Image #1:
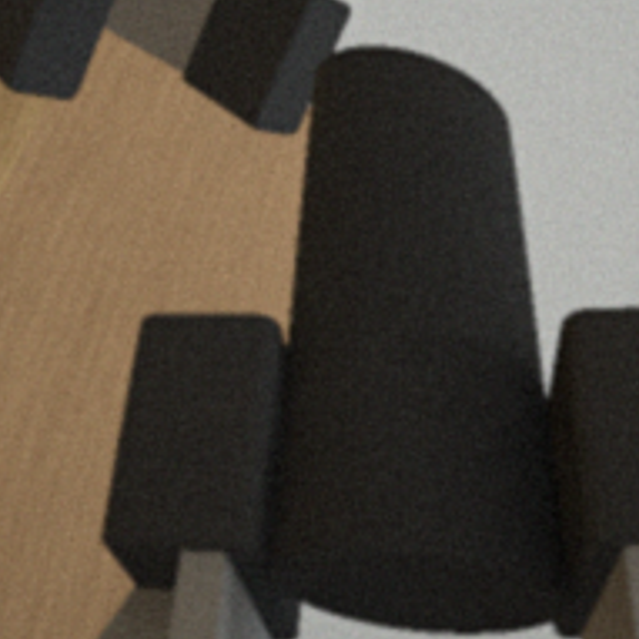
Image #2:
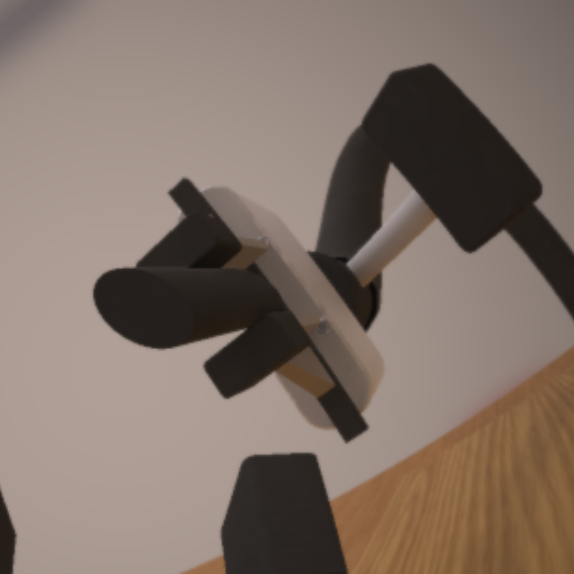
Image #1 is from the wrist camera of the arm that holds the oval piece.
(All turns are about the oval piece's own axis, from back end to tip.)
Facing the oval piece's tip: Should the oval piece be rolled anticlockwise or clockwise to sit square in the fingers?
clockwise
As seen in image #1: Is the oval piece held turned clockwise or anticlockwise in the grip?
clockwise
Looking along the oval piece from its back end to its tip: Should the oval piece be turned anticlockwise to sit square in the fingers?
yes
